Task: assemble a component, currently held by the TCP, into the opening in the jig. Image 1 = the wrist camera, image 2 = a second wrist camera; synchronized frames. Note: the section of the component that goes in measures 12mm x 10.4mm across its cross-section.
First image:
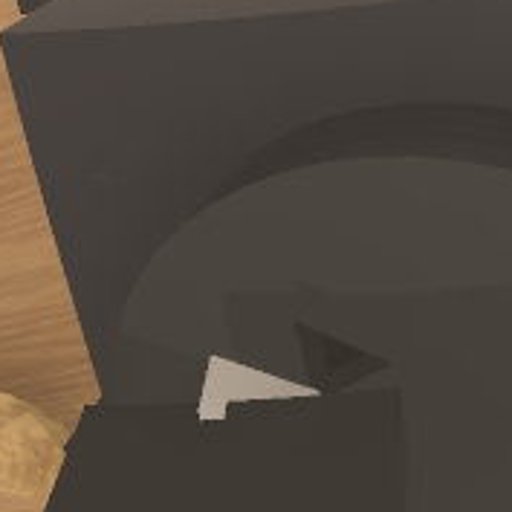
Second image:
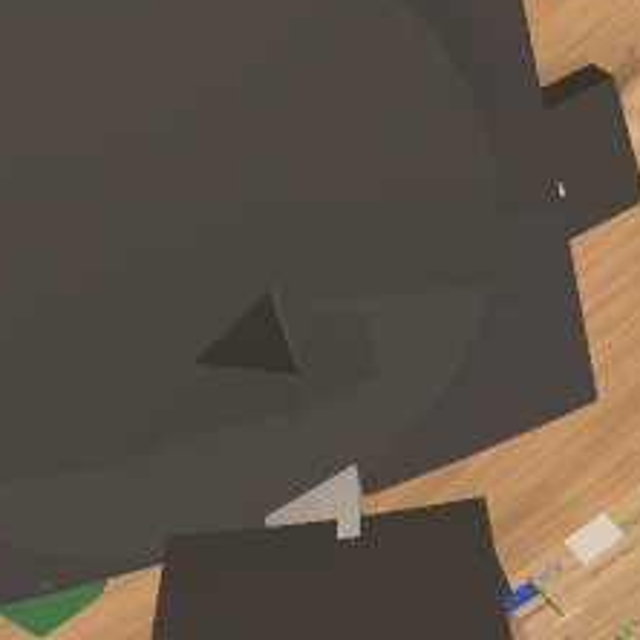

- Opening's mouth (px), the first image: (333, 363)
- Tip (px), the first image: (253, 395)
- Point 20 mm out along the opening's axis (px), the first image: (276, 466)
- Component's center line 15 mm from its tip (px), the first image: (238, 486)
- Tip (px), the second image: (331, 507)
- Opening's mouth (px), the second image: (257, 342)
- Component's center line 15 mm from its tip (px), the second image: (333, 608)
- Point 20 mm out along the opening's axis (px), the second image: (302, 440)
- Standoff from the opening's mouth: 19.9 mm
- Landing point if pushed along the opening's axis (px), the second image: (284, 407)
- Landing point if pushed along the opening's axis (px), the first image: (313, 296)
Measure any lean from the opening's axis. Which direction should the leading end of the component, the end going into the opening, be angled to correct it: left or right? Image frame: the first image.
right
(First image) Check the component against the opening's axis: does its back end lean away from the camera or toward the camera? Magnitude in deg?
Toward, 8°
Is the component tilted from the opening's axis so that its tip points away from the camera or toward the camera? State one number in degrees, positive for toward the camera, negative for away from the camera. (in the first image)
-8
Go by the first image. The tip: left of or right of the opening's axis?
Left
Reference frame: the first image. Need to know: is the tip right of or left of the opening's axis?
Left
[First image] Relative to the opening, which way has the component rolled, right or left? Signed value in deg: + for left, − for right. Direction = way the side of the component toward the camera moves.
-4
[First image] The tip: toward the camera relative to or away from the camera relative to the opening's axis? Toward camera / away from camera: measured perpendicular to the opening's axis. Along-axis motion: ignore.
Toward
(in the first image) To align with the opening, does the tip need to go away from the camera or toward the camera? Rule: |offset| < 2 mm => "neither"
Away
